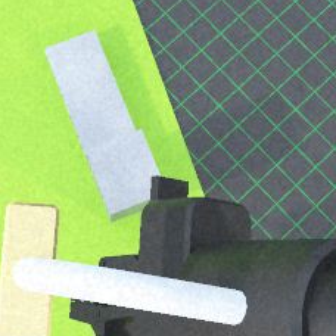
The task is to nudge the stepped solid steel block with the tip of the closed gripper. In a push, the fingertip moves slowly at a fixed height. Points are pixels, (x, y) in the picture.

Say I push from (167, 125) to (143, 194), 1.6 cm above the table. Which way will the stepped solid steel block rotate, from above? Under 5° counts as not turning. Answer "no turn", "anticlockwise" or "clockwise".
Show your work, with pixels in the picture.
In the picture, it goes mostly down.
The center of mass is at (115, 152).
The push's line passes right of the center of mass.
Pushing down, right of the center of mass, turns it clockwise.
Answer: clockwise
